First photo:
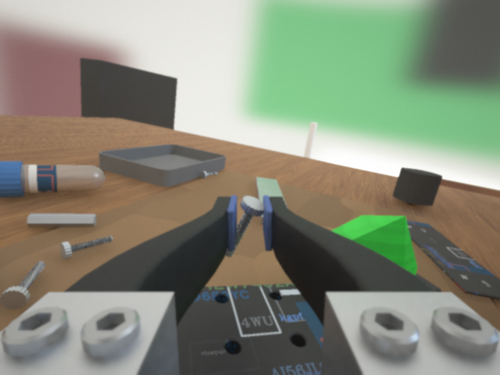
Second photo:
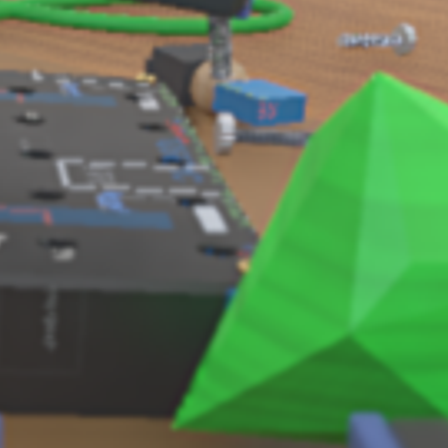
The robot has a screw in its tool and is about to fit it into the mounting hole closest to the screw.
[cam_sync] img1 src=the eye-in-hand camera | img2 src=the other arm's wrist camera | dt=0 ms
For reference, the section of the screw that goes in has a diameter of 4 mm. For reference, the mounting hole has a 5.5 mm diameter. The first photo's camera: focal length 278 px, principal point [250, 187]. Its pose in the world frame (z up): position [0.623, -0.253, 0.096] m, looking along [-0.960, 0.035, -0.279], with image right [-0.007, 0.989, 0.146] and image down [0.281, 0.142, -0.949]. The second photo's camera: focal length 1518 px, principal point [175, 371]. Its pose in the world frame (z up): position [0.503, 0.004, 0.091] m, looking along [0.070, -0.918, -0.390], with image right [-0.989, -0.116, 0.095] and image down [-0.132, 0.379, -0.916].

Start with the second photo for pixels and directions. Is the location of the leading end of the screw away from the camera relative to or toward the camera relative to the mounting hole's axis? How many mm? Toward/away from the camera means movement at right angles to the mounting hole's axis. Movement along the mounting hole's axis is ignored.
1 mm toward
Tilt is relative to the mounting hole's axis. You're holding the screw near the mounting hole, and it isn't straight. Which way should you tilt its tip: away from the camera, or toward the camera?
toward
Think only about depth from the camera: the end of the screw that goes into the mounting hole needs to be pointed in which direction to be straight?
Toward the camera
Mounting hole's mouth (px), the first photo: [221, 297]
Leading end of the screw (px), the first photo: [228, 254]
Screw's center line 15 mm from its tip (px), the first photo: [242, 226]
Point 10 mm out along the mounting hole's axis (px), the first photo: [224, 276]
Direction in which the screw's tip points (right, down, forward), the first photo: [-0.41, 0.83, 0.38]
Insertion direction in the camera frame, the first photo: [-0.15, 0.95, 0.28]
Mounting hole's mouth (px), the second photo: [171, 161]
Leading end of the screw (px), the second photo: [222, 75]
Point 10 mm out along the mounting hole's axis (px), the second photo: [176, 104]
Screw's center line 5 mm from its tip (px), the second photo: [220, 49]
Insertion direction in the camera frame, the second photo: [-0.09, 0.92, 0.39]
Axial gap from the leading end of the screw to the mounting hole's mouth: 16 mm
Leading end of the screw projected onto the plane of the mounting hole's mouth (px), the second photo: [212, 166]
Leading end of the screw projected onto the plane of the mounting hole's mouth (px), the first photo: [223, 286]
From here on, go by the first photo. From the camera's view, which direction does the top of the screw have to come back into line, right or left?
Left
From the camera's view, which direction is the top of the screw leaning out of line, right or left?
Right
